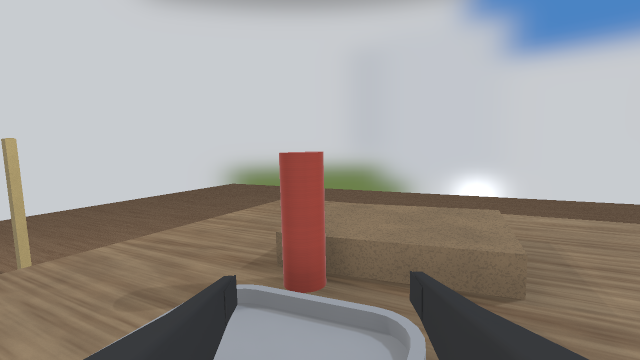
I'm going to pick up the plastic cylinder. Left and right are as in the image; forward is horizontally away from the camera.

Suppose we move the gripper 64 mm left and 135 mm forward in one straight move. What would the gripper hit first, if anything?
The plastic cylinder

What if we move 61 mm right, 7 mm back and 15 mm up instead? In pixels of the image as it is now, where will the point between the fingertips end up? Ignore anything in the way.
[472, 256]

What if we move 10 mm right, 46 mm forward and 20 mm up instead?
[339, 217]

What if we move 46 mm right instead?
[428, 285]

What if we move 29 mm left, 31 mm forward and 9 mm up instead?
[267, 247]
